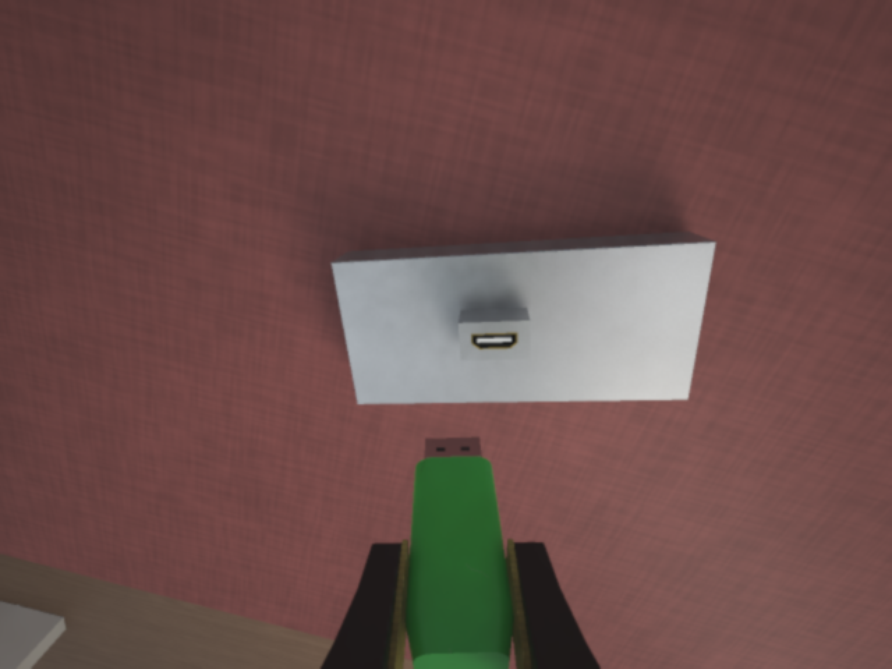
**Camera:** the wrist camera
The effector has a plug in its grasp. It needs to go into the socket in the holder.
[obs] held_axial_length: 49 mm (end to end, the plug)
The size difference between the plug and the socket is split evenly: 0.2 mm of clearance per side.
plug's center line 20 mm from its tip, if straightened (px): (445, 502)
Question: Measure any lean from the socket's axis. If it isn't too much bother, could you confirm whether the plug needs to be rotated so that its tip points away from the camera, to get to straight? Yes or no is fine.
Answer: Yes
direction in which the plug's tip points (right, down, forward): [-0.02, -0.48, 0.88]
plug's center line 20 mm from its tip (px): (455, 509)
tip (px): (452, 443)
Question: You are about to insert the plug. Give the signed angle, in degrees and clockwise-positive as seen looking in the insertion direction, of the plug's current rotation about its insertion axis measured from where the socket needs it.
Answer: +3.2°
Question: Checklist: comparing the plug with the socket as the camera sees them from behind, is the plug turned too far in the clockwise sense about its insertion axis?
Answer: Yes
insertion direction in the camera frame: [0.09, -0.39, 0.91]
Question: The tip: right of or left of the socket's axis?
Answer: left
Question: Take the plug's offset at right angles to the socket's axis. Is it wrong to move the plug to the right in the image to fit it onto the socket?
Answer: No
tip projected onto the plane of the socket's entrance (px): (461, 374)
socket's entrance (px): (494, 341)
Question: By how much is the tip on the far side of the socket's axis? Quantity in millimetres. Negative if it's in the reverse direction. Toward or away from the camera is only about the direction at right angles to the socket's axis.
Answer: 13.1
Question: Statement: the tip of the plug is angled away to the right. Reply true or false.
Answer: false
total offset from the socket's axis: 16.8 mm
